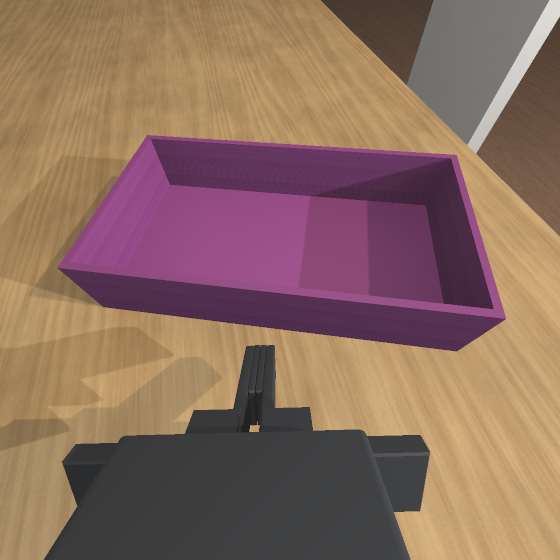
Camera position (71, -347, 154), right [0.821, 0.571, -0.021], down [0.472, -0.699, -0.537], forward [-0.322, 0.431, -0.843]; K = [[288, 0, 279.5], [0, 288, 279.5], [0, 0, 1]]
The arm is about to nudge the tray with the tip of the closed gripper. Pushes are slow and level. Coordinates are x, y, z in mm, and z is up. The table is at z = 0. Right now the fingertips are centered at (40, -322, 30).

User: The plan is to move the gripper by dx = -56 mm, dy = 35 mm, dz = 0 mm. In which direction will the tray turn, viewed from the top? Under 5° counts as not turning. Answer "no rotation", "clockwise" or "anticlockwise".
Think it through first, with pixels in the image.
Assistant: The push goes from (261, 358) to (217, 250).
In the image, it goes mostly up.
The center of mass is at (282, 237). Projected to the push's height, it's at (282, 219).
The push's line passes left of the center of mass.
Pushing up, left of the center of mass, turns it clockwise.
Answer: clockwise

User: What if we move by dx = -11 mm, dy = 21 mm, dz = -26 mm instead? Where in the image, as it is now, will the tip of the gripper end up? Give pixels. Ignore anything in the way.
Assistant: (271, 331)

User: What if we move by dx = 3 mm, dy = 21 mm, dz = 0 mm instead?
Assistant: (292, 325)
